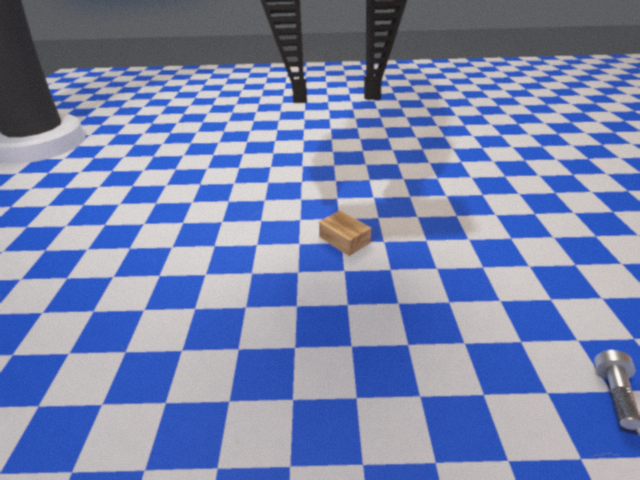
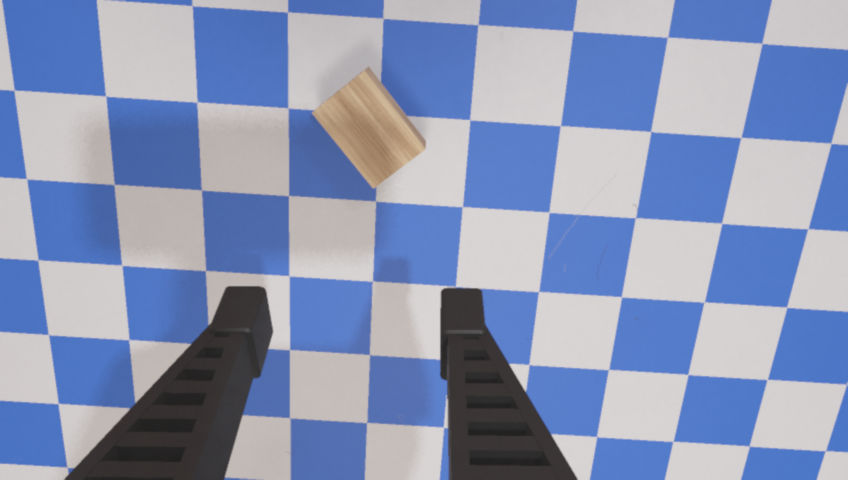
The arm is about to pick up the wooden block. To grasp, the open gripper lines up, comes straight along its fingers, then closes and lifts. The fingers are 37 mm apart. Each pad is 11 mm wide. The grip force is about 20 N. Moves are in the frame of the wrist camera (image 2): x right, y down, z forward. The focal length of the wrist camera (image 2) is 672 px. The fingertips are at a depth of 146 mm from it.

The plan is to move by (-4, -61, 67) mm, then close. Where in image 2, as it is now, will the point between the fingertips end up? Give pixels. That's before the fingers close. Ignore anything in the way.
(363, 95)

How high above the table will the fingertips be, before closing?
8 mm

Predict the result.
It's held firmly, and lifts cleanly.
